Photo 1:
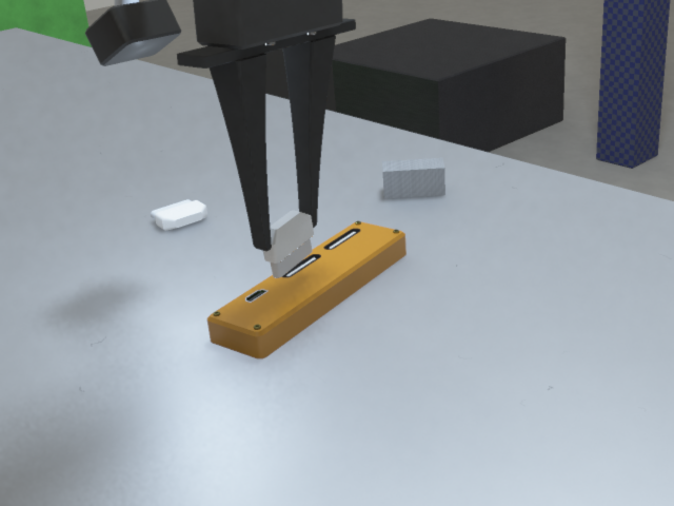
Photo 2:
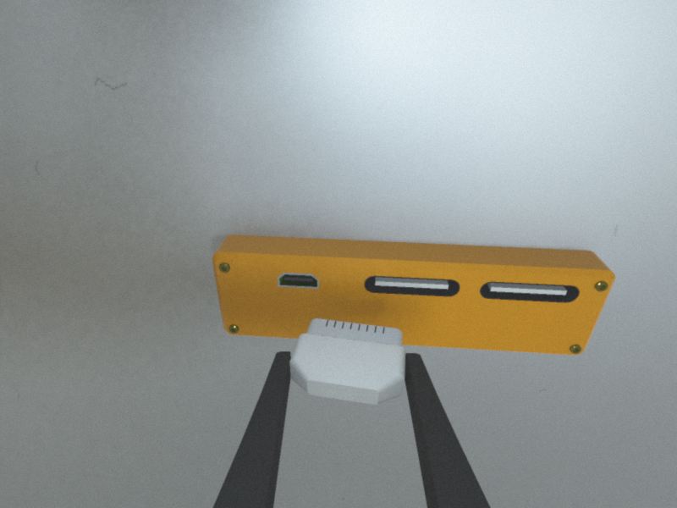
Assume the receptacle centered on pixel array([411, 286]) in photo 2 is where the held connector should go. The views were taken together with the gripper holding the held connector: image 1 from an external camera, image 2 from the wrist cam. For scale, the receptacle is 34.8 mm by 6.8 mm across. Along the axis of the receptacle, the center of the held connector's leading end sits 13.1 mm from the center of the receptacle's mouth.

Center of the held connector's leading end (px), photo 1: (293, 263)
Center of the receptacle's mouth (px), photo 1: (301, 265)
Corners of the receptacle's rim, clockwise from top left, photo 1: (279, 275), (313, 253), (322, 255), (288, 278)
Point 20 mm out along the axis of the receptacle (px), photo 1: (298, 236)
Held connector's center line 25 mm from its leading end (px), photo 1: (285, 226)
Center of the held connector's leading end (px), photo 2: (355, 329)
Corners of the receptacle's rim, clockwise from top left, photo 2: (367, 276), (458, 281), (456, 295), (366, 291)
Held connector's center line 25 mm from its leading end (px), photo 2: (344, 380)
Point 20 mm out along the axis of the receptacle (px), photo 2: (416, 320)
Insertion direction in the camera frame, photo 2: [0.08, -0.50, 0.86]
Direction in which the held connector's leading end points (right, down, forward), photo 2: [0.18, -0.49, 0.85]
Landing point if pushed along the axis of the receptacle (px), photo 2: (356, 307)
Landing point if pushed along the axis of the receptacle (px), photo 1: (295, 283)
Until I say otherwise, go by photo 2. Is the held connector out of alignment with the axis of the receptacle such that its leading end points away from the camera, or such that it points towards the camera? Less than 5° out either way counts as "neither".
neither
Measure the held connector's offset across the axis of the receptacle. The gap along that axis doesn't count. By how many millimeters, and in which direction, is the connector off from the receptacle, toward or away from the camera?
9.2 mm away from the camera
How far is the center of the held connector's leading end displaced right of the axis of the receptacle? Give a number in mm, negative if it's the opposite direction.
-21.4
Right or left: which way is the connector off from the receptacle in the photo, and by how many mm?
Left, 21.4 mm
